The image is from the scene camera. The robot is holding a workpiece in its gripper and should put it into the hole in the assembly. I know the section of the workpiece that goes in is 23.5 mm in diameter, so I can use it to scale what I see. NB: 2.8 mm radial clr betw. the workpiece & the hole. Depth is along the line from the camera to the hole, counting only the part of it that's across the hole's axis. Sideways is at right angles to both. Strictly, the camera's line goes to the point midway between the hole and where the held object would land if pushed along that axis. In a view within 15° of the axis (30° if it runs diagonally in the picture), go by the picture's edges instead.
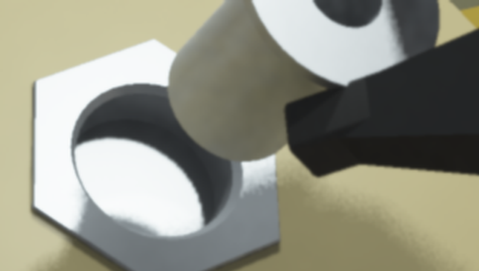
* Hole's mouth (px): (157, 159)
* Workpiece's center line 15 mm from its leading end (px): (279, 52)
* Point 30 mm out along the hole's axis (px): (221, 62)

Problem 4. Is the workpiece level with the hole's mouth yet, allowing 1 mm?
No
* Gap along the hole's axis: 21 mm
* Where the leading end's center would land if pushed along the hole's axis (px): (187, 162)
